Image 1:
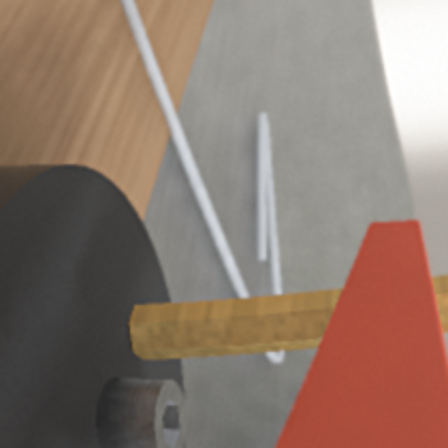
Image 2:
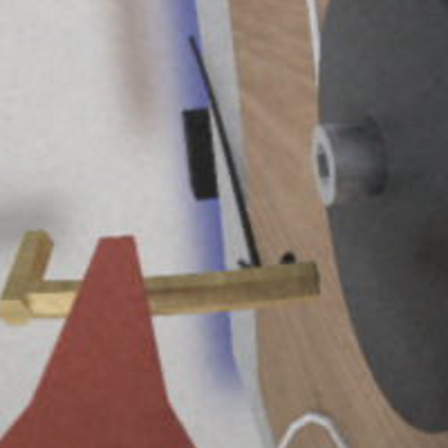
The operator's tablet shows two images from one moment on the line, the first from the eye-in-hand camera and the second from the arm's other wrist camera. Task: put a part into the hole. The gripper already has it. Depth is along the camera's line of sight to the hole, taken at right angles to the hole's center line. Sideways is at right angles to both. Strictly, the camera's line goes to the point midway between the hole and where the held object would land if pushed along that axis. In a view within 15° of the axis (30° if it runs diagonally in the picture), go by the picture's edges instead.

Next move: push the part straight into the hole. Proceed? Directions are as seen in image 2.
No. Tilt the part's back end 3° toward the bottom of the picture and 4° toward the viewer, pivoting on its tip. Shift the part 15.9 mm toward the top of the picture and 7.8 mm toward the viewer. Then slide it straight in.
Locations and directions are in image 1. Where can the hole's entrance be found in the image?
[171, 423]
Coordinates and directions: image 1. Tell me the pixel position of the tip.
[135, 332]
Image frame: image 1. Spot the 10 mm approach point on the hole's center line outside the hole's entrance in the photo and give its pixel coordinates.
[253, 425]
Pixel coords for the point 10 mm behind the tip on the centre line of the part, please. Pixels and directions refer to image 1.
[227, 327]
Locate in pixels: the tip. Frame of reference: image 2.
[316, 280]
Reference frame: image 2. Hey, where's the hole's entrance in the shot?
[322, 165]
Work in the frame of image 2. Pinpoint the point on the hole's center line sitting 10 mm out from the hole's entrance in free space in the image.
[251, 176]
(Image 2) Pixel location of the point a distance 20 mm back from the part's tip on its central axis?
[178, 294]
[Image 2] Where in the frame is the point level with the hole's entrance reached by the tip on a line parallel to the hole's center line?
[325, 279]
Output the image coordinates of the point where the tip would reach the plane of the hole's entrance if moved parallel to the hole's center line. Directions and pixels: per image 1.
[124, 332]
